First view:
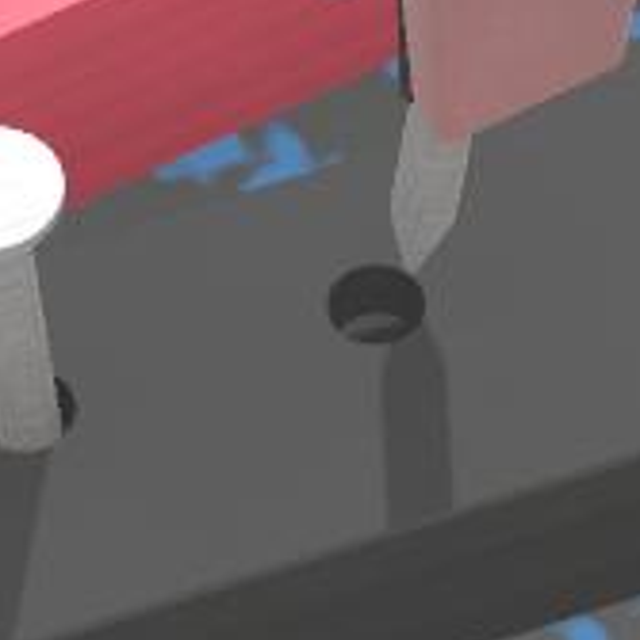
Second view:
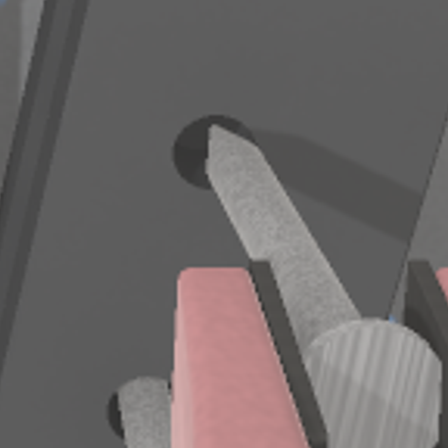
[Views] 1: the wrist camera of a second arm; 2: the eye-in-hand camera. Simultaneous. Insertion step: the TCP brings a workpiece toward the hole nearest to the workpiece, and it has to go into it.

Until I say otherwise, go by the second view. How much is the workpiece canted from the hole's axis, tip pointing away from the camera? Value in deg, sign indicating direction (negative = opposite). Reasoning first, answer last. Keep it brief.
Tip at [214, 128]
30 mm back along its center line: [331, 335]
If it were straight, that would be at [299, 387]
The difference has a component of 38.5 px toward the camera
At about 13.45 px/mm, that's 38.5 / 13.45 = 2.9 mm
Its rear end leans asin(2.9 / 30) = 6° that way, so its tip points away from the camera
Answer: 6

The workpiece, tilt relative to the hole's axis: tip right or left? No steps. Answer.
left

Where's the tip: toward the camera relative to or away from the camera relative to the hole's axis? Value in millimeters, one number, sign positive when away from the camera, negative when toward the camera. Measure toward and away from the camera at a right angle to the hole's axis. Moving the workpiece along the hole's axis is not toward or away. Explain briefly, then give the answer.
The second view: tip at [214, 128], hole at [214, 152]
The first view: tip at [410, 270], hole at [376, 304]
Let g be the gap along the axis, d the offset away from the second view's camera, and s the offset to the right in the second view
s ≈ 0.6 mm
In the second view it looks -1.7 mm out along the axis: 0.56 g + 0.83 d = -1.7
In the first view it looks 2.3 mm out along the axis: 0.58 g - 0.59 d - 0.56 s = 2.3
Solving: g = 1.5 mm, d = -3.0 mm
Answer: -3.0
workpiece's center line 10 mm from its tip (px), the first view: [428, 181]
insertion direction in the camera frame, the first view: [0.01, 0.51, 0.86]
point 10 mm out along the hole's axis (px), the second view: [238, 226]
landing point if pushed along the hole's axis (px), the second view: [211, 119]
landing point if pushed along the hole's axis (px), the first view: [411, 282]
